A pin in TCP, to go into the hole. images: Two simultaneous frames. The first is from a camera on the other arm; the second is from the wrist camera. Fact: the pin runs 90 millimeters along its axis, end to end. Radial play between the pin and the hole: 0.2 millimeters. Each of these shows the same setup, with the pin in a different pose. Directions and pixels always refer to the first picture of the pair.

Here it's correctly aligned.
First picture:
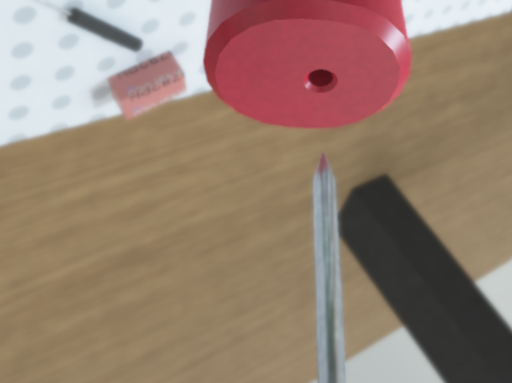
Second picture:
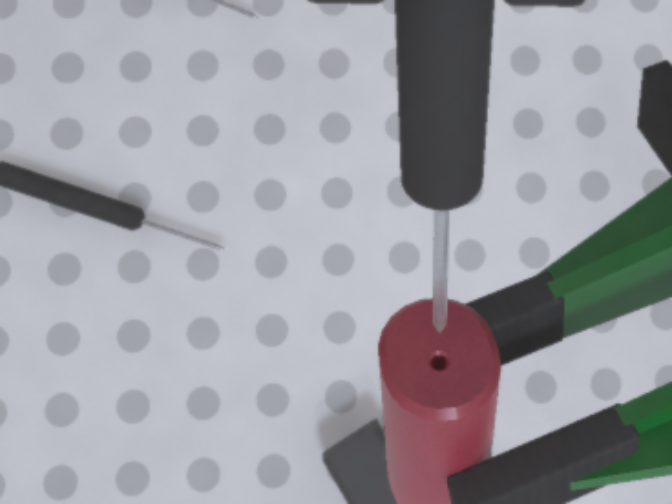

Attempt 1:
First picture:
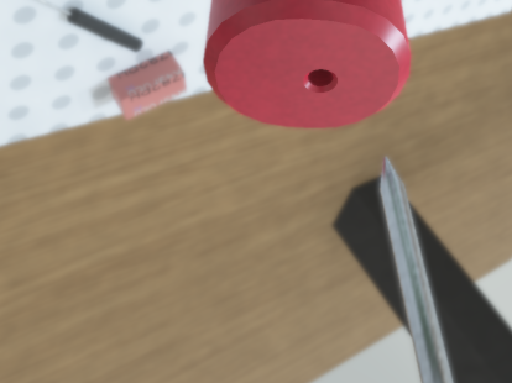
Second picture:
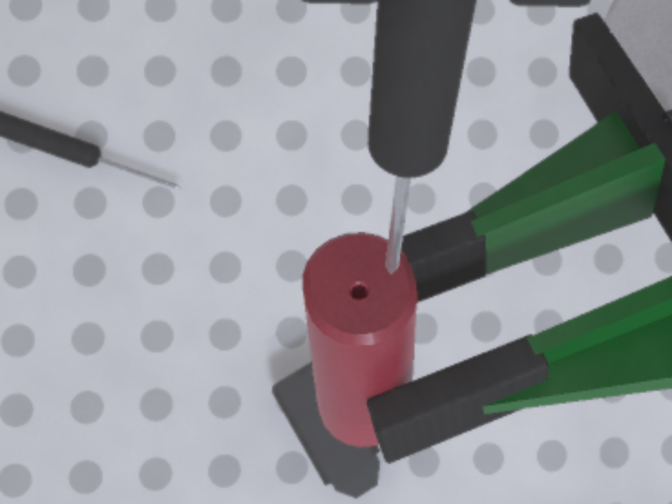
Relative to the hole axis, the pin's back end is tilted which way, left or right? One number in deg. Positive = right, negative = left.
5
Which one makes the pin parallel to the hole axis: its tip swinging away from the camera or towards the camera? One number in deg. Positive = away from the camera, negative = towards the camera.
-1
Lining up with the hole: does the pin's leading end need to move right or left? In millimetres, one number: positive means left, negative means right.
4.9
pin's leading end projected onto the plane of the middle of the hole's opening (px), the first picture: [373, 55]

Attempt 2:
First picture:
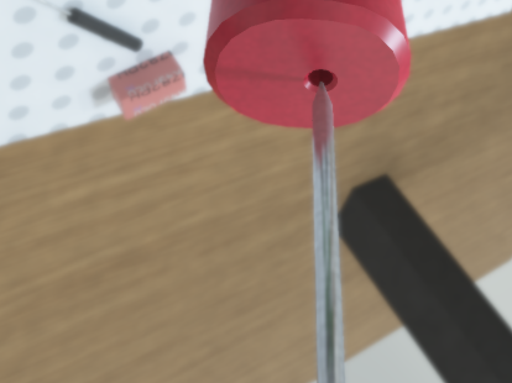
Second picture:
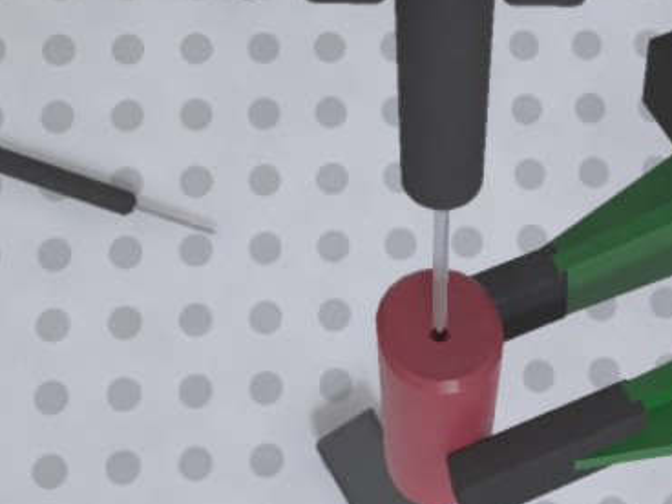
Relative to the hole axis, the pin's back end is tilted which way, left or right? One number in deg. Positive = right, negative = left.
0
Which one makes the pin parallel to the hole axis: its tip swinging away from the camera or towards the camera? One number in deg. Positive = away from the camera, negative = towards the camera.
0
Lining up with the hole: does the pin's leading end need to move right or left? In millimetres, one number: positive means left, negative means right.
0.1
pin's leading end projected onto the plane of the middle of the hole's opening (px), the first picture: [321, 81]
